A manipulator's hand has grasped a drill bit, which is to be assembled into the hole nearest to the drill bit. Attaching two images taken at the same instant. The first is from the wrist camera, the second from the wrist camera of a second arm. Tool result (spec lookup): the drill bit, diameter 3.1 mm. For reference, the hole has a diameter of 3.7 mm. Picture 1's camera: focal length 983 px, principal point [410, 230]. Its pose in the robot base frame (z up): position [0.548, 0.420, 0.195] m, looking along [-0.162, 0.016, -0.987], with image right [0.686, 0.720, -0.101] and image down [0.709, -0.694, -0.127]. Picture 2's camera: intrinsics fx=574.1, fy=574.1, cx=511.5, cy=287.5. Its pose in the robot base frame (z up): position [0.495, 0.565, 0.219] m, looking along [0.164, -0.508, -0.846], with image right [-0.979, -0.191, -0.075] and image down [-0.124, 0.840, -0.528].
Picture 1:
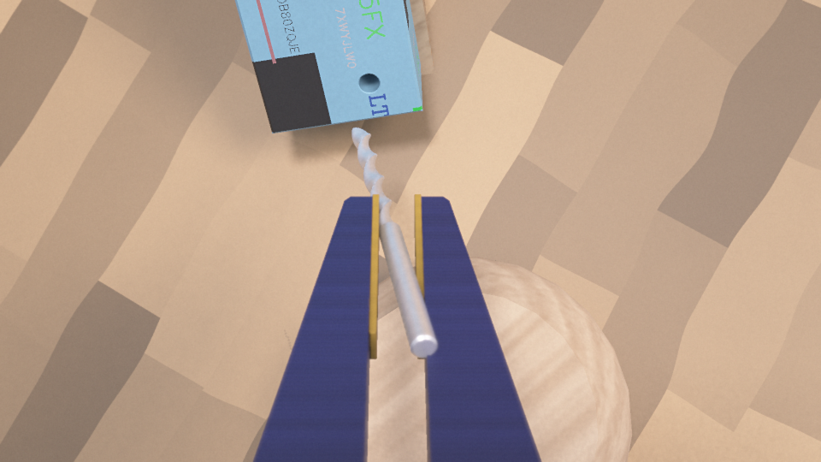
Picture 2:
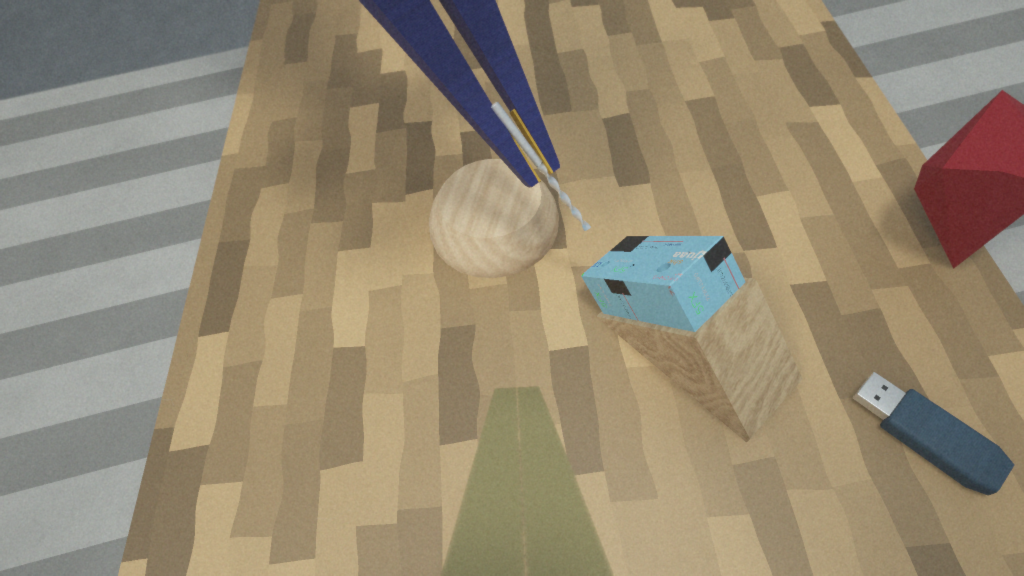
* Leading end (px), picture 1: [360, 132]
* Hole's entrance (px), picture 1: [369, 83]
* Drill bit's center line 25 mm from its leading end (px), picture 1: [381, 204]
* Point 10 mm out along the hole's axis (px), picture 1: [367, 110]
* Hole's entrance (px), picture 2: [605, 263]
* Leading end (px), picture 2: [587, 229]
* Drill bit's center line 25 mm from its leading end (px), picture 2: [550, 179]
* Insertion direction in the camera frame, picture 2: [0.51, 0.79, 0.33]
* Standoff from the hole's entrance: 15.6 mm
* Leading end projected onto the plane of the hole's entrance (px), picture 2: [606, 261]
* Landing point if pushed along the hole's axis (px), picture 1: [363, 89]
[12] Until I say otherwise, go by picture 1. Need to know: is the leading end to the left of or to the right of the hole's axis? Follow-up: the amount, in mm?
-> 1.0 mm left
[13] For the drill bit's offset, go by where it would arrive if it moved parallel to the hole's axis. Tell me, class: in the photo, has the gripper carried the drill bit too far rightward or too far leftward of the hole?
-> It has carried it too far leftward.
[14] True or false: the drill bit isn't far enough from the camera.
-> False
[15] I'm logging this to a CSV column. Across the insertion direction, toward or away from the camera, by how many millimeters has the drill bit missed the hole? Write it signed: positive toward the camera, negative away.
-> -1.1
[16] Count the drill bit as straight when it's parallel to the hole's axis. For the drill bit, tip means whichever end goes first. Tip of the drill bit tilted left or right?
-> Left
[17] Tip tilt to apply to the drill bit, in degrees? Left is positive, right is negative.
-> -8.3°
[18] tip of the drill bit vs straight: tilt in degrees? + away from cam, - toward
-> +6.0°
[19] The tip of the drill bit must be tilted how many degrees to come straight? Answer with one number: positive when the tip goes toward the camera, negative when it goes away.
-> +6.0°
